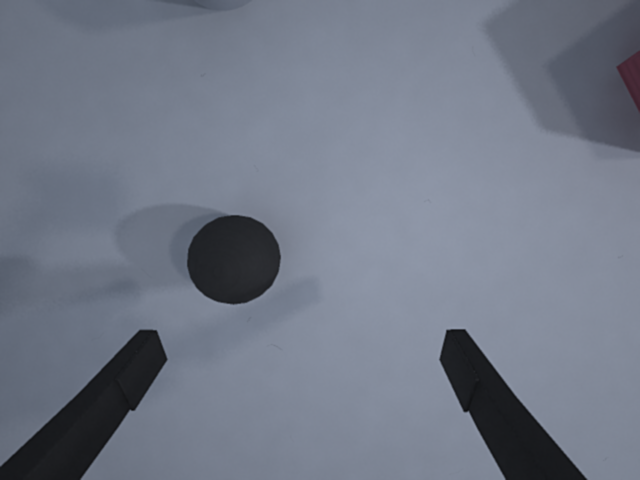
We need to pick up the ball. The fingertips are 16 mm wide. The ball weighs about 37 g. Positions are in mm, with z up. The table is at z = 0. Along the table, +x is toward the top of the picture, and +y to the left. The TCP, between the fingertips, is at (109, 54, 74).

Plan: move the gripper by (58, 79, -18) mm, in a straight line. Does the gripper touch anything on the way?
No.

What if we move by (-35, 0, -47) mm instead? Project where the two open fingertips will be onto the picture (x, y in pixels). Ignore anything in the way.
(217, 353) and (402, 353)

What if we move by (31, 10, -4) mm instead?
(136, 265) and (418, 263)

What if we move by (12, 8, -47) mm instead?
(197, 277) and (392, 276)

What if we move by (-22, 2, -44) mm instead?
(211, 336) and (402, 336)
